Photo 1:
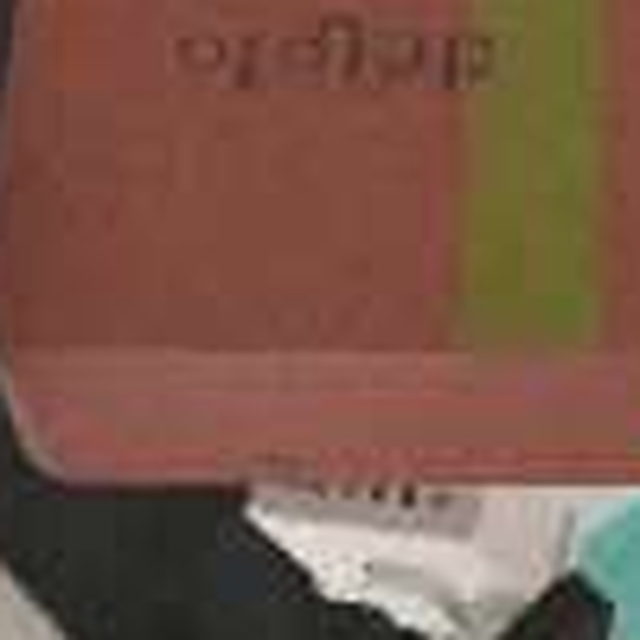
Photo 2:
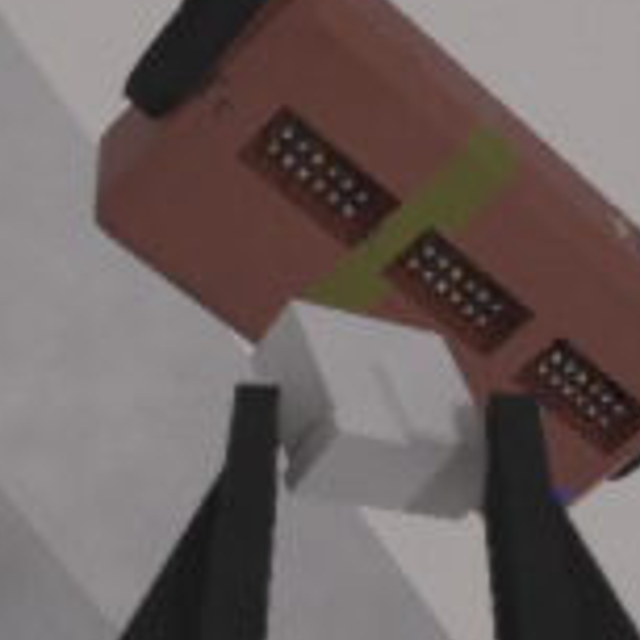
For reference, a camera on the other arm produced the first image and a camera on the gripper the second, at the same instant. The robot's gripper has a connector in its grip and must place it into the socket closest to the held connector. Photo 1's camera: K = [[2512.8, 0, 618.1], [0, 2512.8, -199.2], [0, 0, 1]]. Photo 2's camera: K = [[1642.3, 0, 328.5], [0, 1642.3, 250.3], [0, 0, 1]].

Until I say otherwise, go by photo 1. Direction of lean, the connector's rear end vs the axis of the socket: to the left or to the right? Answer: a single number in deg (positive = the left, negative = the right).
-19
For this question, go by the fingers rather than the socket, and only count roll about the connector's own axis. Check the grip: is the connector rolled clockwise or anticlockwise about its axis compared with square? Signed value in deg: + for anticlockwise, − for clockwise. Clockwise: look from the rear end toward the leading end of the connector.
-32
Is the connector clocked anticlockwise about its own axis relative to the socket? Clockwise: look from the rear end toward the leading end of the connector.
Yes
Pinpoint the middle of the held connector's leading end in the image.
[369, 475]
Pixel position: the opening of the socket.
[331, 243]
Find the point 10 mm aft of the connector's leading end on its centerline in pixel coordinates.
[432, 536]
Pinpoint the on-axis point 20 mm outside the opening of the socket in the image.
[361, 416]
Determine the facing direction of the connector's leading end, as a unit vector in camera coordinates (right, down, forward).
[-0.32, -0.58, -0.75]
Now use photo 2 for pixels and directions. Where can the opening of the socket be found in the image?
[319, 180]
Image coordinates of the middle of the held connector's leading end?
[345, 343]
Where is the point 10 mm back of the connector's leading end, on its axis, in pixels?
[385, 437]
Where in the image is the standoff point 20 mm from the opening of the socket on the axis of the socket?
[338, 291]
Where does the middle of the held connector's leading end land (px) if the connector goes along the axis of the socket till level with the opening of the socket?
[317, 179]
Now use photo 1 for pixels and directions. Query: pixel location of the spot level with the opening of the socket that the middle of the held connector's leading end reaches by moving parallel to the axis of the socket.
[328, 242]
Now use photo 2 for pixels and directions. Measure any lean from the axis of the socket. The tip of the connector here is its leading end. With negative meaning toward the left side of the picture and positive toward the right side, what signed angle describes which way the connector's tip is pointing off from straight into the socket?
-10°
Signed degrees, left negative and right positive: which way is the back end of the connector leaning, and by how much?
+10°
